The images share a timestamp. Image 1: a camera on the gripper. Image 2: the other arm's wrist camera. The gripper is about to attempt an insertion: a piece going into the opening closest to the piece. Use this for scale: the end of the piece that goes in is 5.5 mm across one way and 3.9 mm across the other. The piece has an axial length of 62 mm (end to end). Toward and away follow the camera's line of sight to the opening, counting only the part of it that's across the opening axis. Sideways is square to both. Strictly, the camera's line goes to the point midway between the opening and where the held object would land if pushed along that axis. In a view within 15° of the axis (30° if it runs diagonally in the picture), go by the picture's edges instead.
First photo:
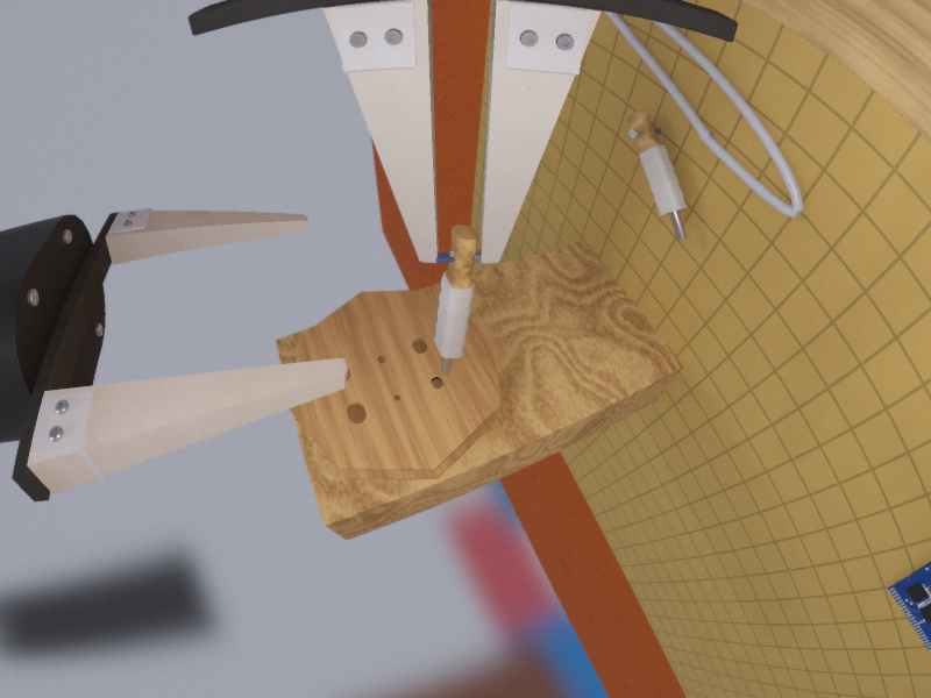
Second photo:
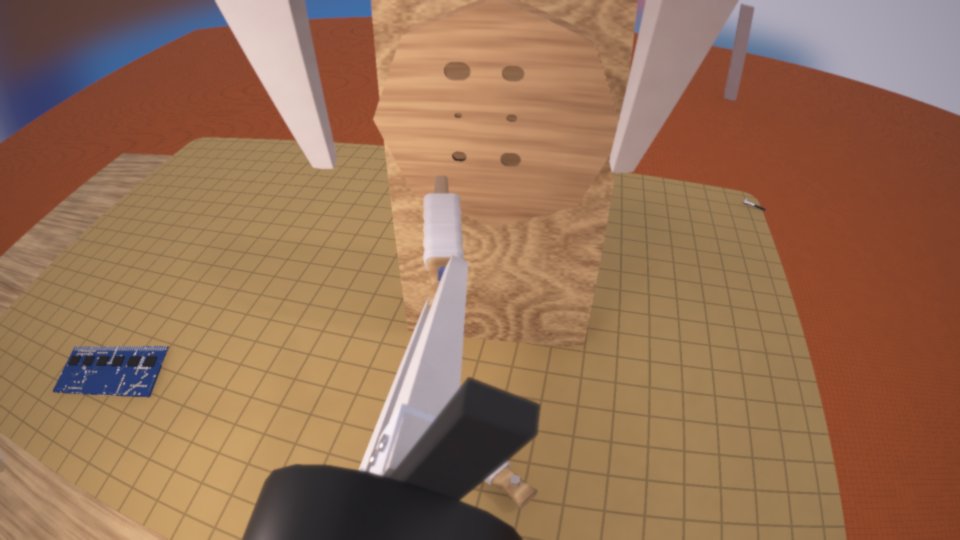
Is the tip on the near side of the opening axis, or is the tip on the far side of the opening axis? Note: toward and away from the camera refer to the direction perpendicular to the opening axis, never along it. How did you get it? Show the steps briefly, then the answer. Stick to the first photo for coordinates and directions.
The first photo: tip at [445, 371], opening at [437, 382]
The second photo: tip at [441, 178], opening at [459, 156]
Let g be the gap along the axis, d the offset away from the first photo's camera, and s the offset to the right in the first photo
s ≈ 3.8 mm
In the first photo it looks 4.5 mm out along the axis: 0.5 g + 0.87 d - 0.02 s = 4.5
In the second photo it looks -3.7 mm across the axis (right is positive): 1.0 d = -3.7
Solving: g = 15.6 mm, d = -3.7 mm
Answer: near side
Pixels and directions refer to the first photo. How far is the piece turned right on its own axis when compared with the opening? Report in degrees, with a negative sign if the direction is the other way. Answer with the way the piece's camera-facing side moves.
-6
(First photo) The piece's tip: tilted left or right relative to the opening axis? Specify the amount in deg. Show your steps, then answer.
Tip at [445, 371]
50 mm back along its center line: [461, 264]
If it were straight, that would be at [441, 289]
The difference has a component of 21.9 px right
At about 3.02 px/mm, that's 21.9 / 3.02 = 7.3 mm
Its rear end leans asin(7.3 / 50) = 8° that way, so its tip points left
Answer: left, 8°
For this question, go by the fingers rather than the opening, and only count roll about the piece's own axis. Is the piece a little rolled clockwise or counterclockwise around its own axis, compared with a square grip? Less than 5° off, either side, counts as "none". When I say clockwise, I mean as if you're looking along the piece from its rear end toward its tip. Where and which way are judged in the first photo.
counterclockwise
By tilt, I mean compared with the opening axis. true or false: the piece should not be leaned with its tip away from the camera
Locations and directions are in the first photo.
false
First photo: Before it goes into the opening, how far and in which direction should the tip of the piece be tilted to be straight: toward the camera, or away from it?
16° away from the camera
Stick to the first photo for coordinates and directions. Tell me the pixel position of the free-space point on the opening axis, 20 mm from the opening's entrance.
[435, 358]
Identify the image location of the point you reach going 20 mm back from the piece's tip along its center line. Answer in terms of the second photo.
[442, 214]
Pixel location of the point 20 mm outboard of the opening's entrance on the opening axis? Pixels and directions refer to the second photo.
[450, 179]
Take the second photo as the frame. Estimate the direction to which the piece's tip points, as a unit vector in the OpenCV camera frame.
[-0.07, -0.80, 0.59]
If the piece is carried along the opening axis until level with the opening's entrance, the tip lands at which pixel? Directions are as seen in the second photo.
[448, 160]
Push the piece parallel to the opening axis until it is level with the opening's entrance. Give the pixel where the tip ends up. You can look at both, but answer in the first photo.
[446, 389]
